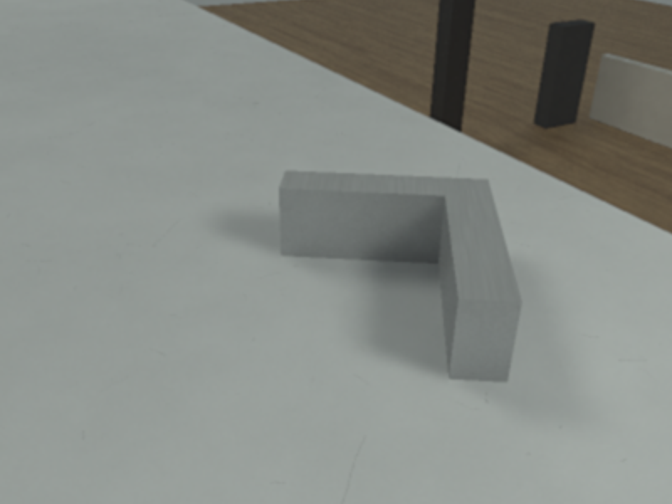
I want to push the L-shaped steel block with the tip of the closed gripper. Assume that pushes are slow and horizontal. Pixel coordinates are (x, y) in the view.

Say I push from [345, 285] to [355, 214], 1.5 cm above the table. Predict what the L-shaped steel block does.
It slides, and turns clockwise by about 30° (seen from above).

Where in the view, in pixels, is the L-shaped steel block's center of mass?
[422, 244]

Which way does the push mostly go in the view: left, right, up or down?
up
